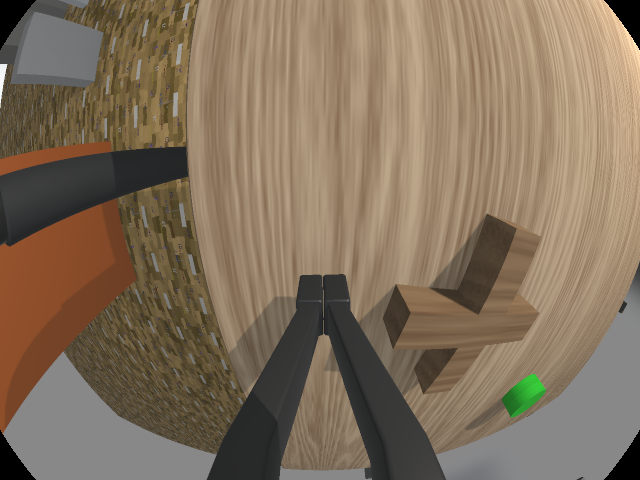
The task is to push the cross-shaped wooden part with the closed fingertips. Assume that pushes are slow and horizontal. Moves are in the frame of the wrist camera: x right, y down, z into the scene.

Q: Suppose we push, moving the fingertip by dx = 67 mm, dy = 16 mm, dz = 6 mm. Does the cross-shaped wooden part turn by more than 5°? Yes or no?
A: No

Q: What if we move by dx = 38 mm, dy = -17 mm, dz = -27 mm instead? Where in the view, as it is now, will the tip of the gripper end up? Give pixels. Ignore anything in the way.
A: (429, 259)

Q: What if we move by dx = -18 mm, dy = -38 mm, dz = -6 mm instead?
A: (280, 205)
